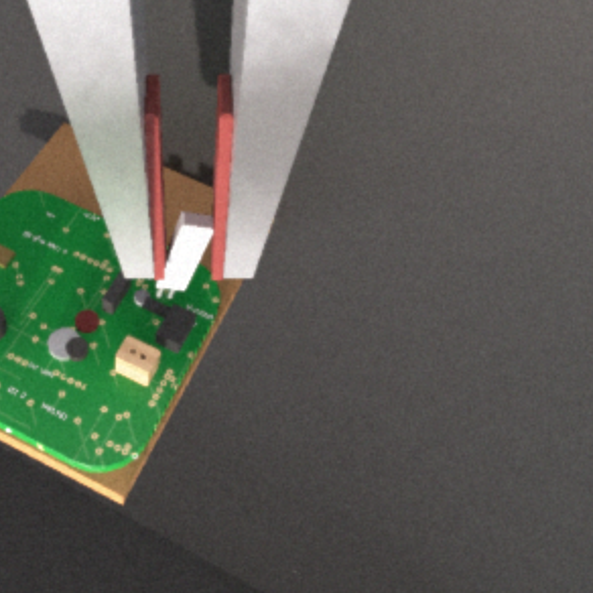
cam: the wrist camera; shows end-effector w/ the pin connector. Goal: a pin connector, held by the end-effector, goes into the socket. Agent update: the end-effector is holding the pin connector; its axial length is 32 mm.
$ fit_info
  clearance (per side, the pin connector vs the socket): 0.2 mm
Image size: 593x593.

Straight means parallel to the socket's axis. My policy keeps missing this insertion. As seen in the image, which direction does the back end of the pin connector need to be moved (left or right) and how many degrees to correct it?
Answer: Left, 8 degrees
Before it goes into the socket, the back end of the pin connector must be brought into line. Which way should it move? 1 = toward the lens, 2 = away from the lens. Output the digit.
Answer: 2
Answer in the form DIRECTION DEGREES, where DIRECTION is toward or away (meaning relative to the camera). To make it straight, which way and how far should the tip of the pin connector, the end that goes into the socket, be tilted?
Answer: toward 2
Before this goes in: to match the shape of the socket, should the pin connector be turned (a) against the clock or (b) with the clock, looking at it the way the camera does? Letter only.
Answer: b
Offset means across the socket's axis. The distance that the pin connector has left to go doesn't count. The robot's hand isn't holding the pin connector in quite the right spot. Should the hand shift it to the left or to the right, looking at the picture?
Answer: It should shift it to the left.
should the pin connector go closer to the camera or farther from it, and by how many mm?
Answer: closer to the camera, 10.2 mm
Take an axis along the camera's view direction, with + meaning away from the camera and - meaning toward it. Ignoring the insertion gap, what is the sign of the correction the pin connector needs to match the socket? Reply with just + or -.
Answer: -
